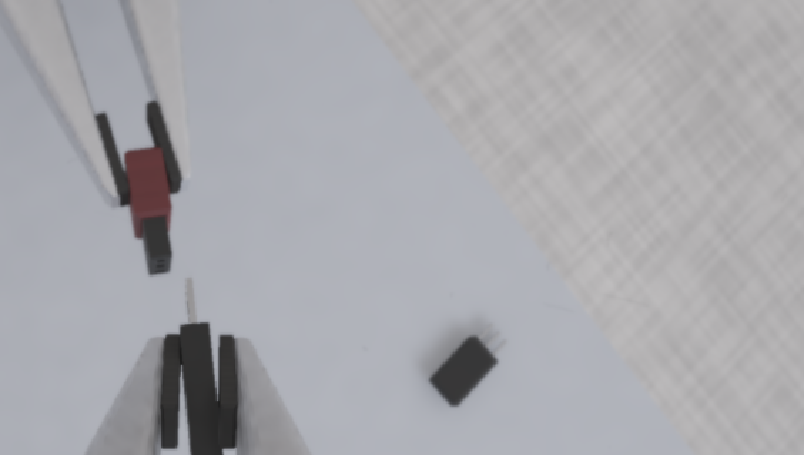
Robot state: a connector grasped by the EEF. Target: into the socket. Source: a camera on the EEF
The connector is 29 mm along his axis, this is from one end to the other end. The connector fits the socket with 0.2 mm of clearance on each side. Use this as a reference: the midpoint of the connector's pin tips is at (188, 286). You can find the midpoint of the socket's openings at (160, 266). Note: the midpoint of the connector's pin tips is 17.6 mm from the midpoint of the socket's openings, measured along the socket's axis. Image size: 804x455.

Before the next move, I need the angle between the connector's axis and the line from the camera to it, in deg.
71°
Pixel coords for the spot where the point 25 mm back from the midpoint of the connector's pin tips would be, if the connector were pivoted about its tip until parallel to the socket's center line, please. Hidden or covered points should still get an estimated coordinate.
(218, 443)
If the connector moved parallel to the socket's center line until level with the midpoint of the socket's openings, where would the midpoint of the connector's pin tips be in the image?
(169, 184)
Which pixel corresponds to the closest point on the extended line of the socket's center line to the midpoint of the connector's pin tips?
(175, 348)
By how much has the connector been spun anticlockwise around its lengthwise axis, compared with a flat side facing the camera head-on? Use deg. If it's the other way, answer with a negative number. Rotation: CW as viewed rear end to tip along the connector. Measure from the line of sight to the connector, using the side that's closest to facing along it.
-2
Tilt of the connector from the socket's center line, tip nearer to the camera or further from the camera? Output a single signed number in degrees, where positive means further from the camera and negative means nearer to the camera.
3
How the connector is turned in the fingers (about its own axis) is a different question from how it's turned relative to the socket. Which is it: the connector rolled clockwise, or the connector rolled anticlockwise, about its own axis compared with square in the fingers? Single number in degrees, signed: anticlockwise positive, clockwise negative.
-1
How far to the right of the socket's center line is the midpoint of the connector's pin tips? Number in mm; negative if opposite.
4
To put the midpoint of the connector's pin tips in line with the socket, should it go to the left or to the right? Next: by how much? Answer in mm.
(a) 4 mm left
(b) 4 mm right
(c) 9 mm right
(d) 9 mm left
a
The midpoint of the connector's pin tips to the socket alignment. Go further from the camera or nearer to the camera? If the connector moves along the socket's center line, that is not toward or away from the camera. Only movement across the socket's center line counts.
Further
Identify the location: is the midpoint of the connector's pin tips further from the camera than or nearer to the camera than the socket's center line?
Nearer
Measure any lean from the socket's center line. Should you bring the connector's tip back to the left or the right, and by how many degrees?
The left, 4°
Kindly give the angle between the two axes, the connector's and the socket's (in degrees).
5°
